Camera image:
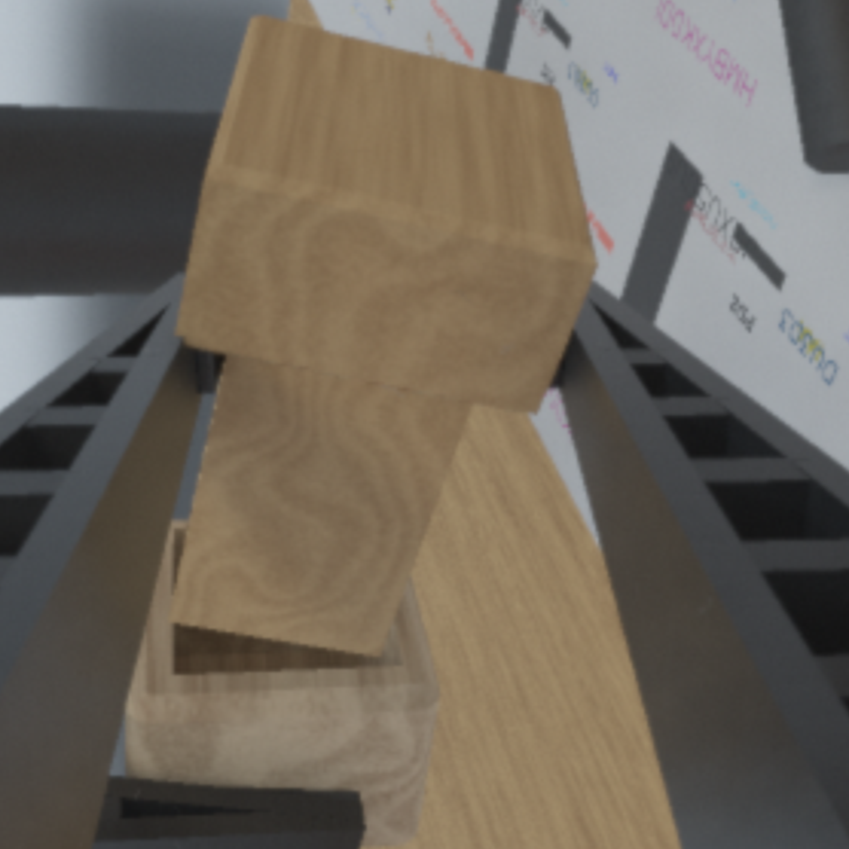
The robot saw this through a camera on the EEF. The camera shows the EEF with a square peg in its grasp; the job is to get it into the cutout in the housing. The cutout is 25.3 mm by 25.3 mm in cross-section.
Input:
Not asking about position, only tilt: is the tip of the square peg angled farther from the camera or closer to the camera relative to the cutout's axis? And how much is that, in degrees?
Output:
8° farther
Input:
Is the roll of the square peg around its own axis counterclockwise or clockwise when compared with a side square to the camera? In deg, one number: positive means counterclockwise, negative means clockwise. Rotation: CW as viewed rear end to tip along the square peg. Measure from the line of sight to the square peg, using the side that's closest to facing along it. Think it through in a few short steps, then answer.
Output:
Across its tip, its midline runs from (192, 549) to (371, 581)
Square to the camera, that would run from (194, 541) to (370, 589)
So it's rolled about 7° counterclockwise
=> 7
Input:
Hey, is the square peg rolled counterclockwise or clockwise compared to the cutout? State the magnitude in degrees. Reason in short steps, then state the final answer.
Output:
Across its tip, its midline runs from (192, 549) to (371, 581)
Matched to the cutout, that would run from (191, 559) to (371, 571)
So it's rolled about 8° clockwise
=> 8° clockwise
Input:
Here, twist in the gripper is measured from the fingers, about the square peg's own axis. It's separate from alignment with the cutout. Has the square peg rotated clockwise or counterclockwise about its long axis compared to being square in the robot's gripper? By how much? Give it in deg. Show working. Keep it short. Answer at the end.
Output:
Across its tip, its midline runs from (192, 549) to (371, 581)
Square in the fingers, that would run from (192, 551) to (371, 578)
So it's rolled about 2° clockwise
=> 2° clockwise
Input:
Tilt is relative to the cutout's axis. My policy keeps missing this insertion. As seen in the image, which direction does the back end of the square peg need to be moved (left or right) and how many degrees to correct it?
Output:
Left, 8 degrees
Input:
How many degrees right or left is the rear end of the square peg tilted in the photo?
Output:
8° right.
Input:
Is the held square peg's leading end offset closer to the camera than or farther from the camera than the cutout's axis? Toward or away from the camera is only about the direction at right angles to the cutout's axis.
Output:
closer
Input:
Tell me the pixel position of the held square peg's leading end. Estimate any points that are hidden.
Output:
(283, 565)
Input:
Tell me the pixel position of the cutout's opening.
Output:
(281, 593)
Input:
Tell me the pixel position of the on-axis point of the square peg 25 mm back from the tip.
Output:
(331, 396)
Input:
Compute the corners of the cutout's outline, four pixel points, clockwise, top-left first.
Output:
(173, 528), (372, 525), (403, 666), (172, 675)
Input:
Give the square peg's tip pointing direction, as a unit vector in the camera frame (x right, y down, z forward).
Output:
[-0.26, 0.81, 0.53]
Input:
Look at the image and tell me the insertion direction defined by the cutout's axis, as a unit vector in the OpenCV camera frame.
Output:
[-0.12, 0.90, 0.43]
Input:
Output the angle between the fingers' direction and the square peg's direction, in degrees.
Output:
76
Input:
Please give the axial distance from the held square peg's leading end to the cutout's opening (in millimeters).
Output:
9.2
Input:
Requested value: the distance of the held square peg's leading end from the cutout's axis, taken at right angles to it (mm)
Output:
6.2
